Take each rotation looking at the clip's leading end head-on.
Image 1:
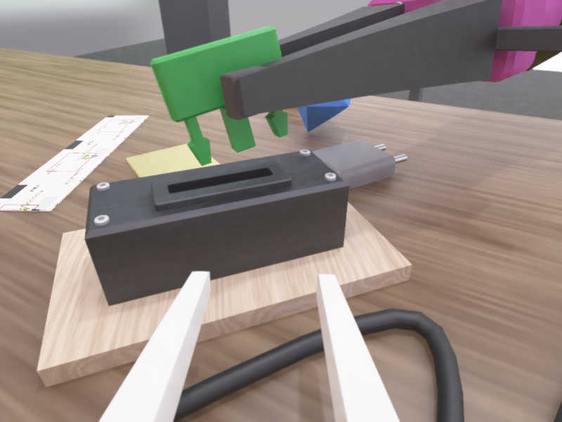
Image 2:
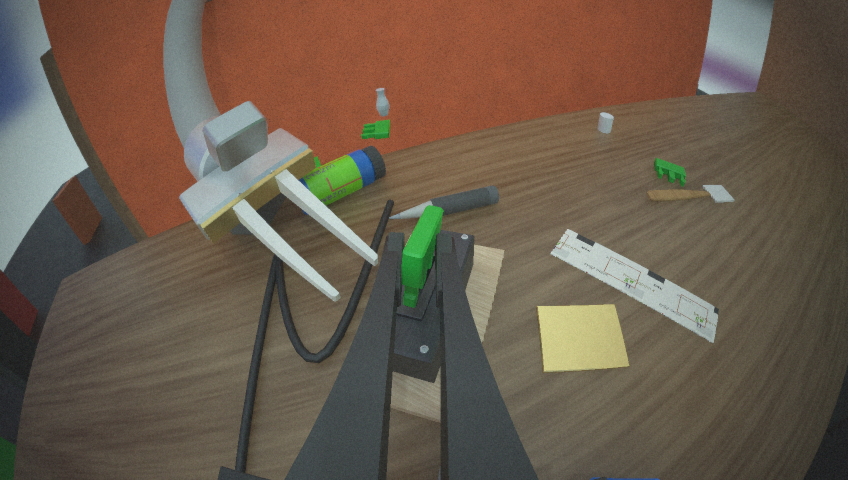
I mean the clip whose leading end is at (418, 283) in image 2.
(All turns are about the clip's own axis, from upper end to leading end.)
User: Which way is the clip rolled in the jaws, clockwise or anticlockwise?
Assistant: Anticlockwise
